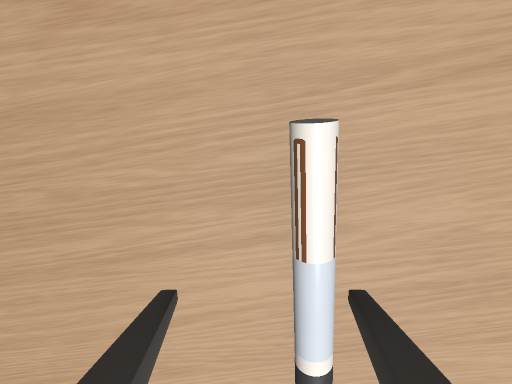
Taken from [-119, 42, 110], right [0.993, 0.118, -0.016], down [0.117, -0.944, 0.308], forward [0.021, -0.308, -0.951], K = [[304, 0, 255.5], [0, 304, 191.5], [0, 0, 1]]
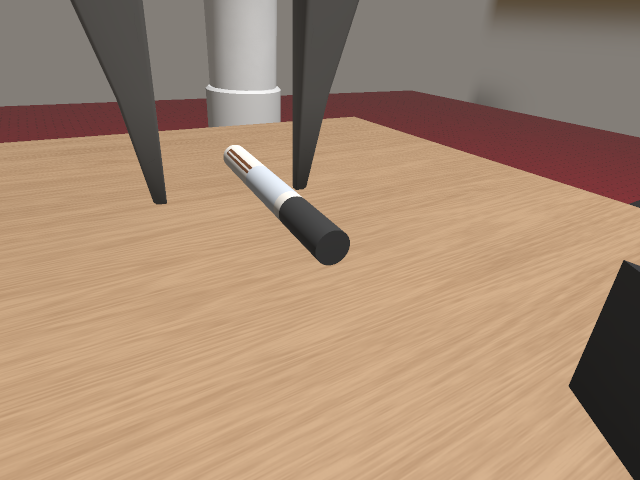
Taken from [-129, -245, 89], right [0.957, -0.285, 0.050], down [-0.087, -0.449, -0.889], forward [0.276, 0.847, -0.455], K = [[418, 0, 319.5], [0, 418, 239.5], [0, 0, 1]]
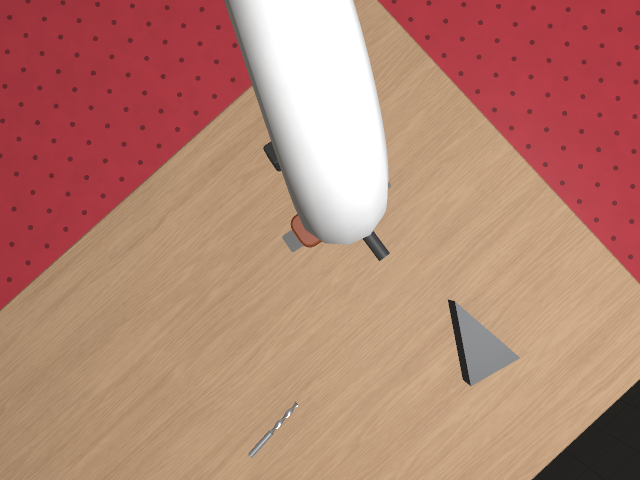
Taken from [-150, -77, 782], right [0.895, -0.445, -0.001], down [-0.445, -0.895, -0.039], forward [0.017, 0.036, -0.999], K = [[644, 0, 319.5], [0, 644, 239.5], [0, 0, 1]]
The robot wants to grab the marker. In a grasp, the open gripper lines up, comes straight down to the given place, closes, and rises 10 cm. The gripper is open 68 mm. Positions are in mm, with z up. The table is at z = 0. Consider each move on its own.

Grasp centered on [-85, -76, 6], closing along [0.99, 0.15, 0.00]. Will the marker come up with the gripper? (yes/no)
yes

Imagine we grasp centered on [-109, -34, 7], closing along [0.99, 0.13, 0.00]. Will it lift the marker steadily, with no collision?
Yes.

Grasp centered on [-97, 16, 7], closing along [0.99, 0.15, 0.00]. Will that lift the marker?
Yes

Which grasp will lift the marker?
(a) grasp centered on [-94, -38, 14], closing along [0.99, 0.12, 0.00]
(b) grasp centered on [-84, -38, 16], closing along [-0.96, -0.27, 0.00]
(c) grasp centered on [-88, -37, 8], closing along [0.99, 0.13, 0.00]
(c)
